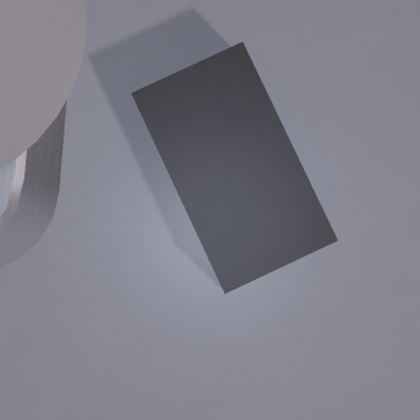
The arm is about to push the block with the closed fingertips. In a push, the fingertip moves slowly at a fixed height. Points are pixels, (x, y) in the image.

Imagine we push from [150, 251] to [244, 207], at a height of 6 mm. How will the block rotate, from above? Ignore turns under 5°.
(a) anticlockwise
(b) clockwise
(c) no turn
a
